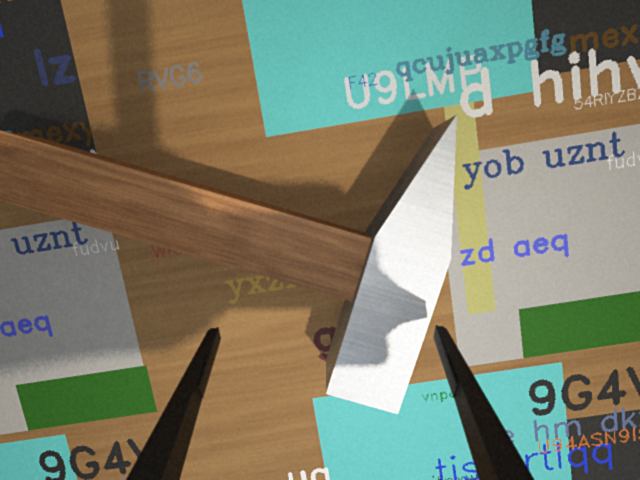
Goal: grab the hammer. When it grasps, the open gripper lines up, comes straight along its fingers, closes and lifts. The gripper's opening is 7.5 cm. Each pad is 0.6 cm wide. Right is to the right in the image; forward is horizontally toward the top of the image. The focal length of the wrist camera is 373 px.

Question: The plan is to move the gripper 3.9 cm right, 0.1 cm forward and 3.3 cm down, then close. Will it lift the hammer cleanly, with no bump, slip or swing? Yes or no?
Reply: Yes

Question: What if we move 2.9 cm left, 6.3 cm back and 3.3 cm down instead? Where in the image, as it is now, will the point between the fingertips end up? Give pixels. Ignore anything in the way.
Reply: [263, 435]
